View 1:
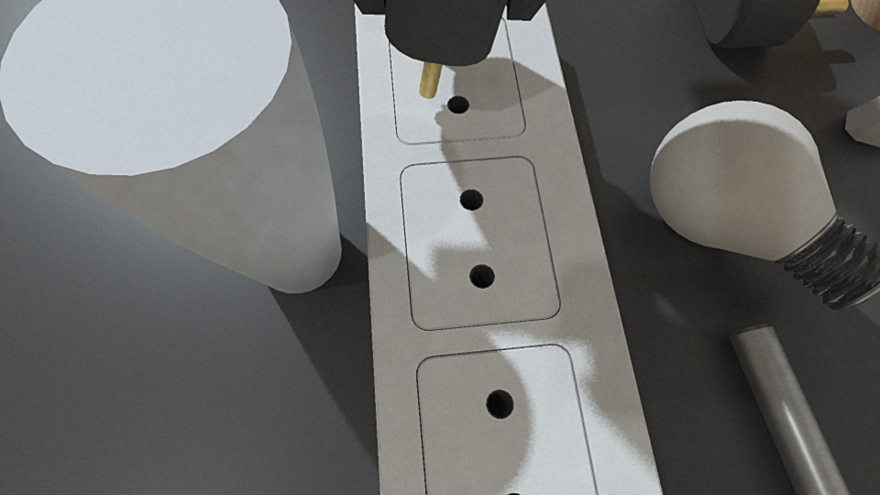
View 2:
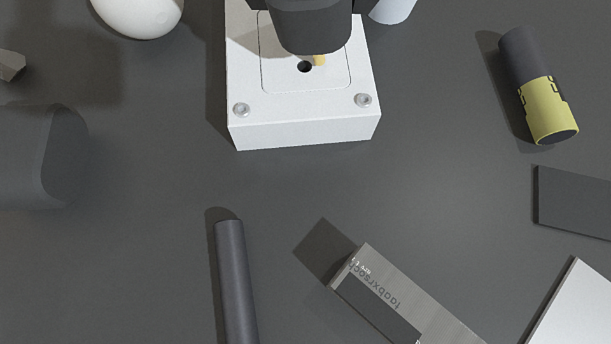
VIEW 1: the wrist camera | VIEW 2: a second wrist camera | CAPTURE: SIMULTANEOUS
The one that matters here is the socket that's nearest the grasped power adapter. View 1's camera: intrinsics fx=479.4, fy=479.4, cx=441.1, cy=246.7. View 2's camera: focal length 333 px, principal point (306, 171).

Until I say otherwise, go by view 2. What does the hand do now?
Tilt the grasped power adapter's upper end 9° right and 7° farther from the camera, pivoting on its bottom. Twist it 8° counterclockwise, as seen from its upper end. Shift the grasped power adapter 7 mm left and 1 mm closer to the camera. Then slide it straight in.
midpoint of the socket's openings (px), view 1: (454, 75)
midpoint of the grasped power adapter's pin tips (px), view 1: (428, 66)
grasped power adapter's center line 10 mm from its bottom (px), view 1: (434, 33)
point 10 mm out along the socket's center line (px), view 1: (455, 46)
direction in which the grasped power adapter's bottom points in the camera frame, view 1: [-0.18, 0.46, 0.87]
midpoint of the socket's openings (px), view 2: (302, 46)
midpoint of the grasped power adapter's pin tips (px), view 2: (320, 38)
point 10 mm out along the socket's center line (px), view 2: (302, 26)
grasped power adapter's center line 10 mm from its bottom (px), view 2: (317, 20)
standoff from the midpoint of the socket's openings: 4 mm
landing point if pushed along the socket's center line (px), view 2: (319, 45)
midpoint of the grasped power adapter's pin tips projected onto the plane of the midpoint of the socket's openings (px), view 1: (428, 75)
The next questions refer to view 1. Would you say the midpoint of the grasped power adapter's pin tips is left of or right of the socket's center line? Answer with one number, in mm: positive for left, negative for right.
+7
